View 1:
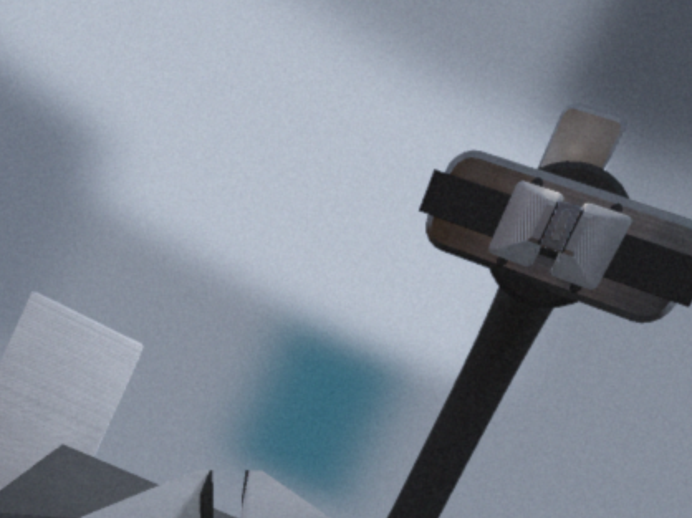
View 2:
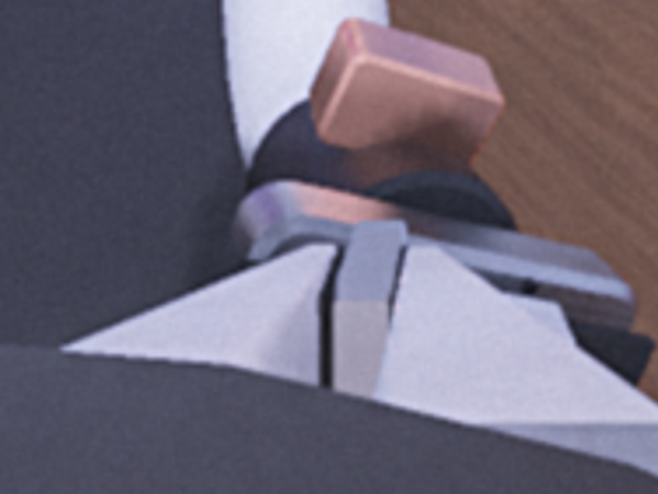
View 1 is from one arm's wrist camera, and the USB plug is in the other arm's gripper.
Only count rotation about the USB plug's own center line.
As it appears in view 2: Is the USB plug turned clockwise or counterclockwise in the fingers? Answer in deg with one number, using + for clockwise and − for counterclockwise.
1
